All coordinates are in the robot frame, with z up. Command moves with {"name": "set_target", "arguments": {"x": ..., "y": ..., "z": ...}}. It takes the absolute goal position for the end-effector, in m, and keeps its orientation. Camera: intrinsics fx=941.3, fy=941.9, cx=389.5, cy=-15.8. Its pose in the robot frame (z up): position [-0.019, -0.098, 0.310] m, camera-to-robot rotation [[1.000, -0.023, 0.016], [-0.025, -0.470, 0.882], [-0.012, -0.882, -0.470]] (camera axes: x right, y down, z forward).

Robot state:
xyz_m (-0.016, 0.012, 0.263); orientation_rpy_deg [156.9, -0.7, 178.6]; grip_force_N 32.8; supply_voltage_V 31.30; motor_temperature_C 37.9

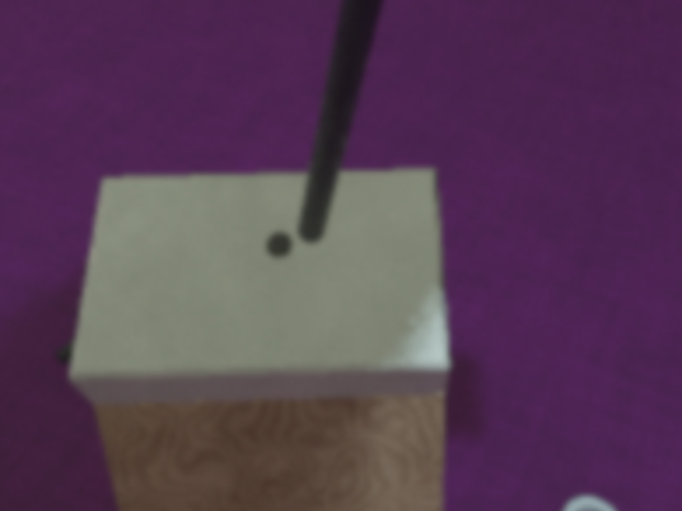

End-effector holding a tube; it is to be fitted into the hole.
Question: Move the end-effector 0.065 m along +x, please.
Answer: {"name": "set_target", "arguments": {"x": 0.049, "y": 0.012, "z": 0.263}}
